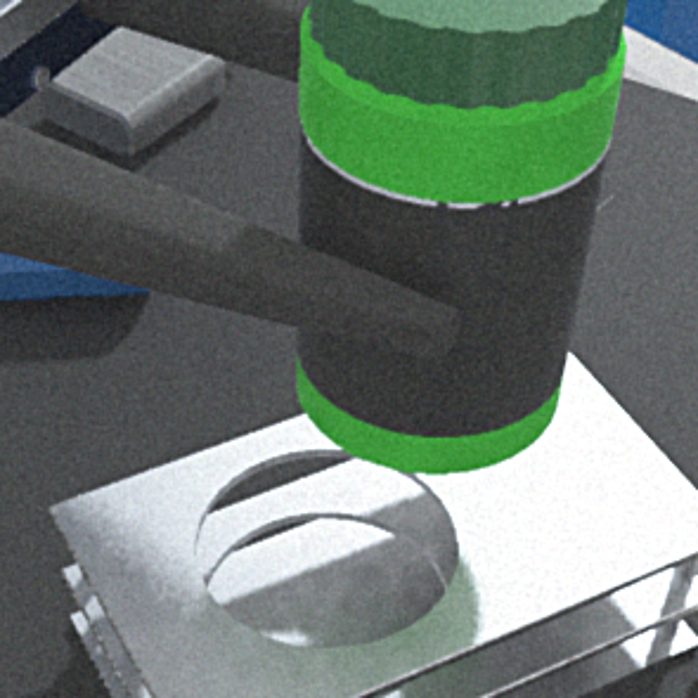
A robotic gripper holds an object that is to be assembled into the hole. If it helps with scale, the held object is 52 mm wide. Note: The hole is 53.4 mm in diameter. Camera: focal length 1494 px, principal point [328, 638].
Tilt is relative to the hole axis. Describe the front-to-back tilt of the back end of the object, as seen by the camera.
Leaning away from the camera
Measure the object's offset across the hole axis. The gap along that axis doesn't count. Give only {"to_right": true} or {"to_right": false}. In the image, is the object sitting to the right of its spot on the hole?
{"to_right": true}
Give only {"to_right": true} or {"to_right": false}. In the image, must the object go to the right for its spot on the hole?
{"to_right": false}
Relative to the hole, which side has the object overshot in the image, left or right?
Right
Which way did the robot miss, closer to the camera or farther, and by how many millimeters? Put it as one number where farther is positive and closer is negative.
+20.3 mm
